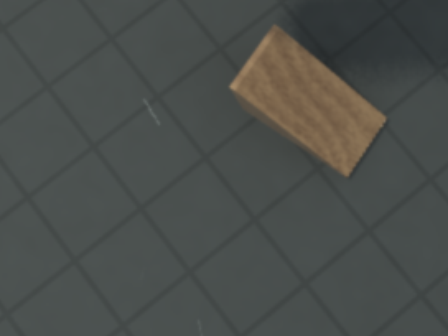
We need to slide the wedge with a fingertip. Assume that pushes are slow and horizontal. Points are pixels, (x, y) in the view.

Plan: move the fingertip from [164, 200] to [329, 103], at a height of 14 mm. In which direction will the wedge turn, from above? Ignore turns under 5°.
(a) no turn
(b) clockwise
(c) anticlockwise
c
